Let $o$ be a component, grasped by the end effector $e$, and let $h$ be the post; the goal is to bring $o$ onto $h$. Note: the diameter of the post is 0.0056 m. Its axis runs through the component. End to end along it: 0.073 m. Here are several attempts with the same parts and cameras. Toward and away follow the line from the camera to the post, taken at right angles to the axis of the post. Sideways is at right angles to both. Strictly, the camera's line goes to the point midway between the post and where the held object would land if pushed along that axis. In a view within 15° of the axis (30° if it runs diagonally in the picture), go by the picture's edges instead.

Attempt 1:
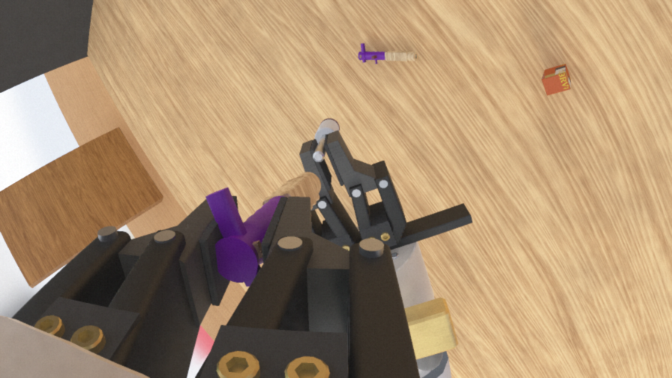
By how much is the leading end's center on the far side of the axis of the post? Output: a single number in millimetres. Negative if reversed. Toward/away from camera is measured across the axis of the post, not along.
4
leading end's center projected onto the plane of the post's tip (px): (316, 163)

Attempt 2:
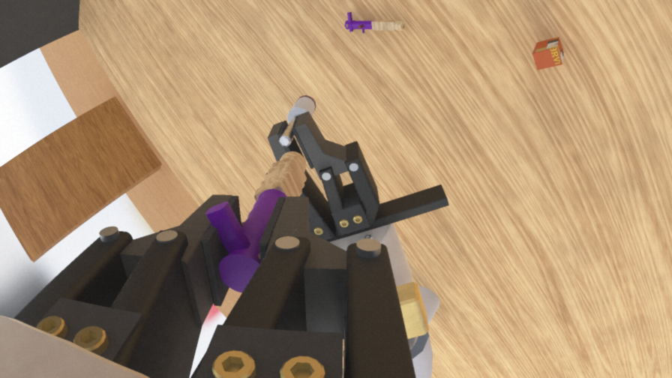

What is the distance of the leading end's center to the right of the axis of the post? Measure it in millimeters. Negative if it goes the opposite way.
8
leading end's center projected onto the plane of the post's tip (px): (302, 142)

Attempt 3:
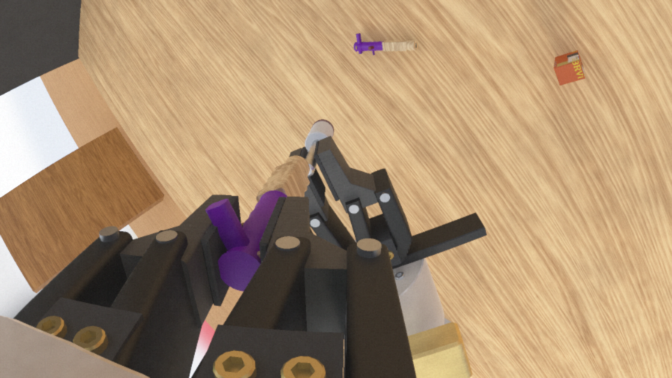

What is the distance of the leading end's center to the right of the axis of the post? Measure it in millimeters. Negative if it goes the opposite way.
-5
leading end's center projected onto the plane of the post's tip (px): (297, 166)

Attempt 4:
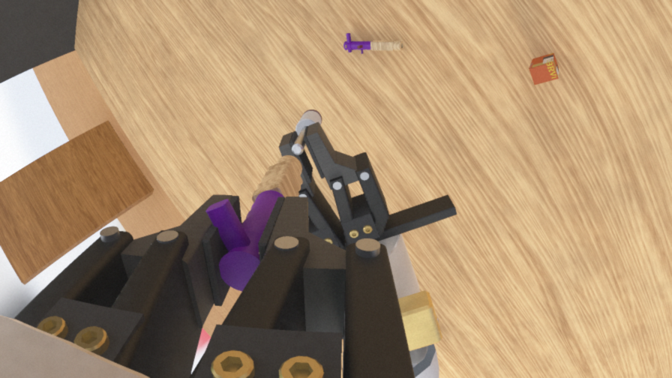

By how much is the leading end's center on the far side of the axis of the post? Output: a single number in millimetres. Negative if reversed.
0

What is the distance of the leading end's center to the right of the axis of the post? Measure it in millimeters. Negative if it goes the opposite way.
0
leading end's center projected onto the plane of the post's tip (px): (297, 149)

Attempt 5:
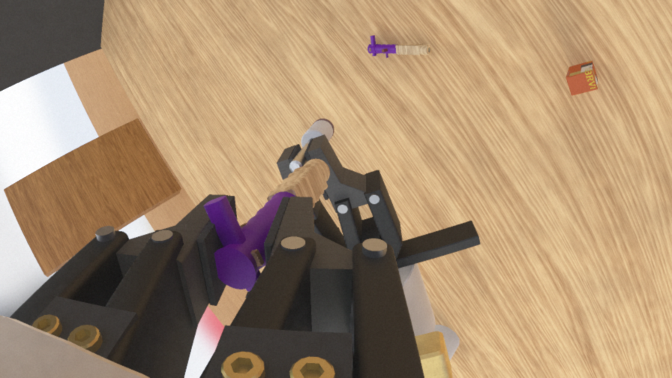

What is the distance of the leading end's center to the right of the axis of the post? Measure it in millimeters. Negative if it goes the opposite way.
8
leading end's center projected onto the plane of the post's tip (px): (317, 169)
